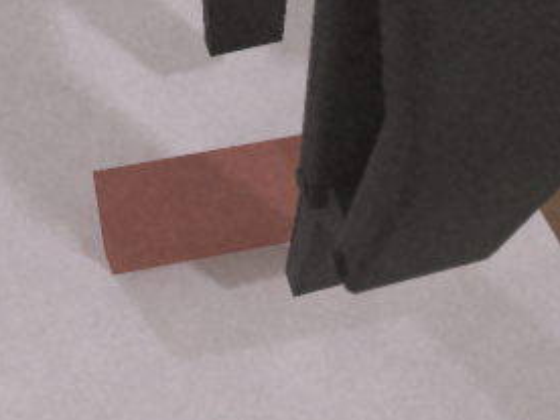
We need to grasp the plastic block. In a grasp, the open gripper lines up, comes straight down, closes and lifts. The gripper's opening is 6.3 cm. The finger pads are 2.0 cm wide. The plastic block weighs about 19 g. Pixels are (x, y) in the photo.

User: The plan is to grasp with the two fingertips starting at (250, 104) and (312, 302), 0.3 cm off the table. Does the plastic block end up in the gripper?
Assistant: Yes.
